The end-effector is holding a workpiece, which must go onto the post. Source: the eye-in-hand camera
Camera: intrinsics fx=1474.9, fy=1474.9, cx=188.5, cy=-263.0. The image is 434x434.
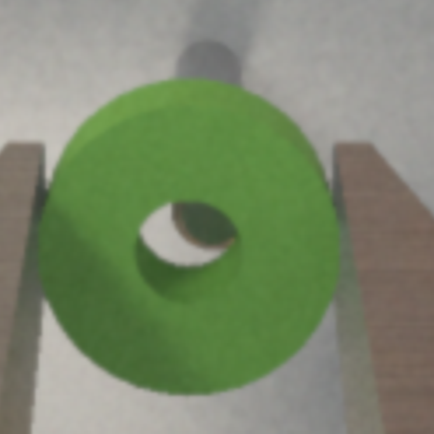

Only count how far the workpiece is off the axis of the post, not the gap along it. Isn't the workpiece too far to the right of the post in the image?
No
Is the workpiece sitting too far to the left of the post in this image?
Yes
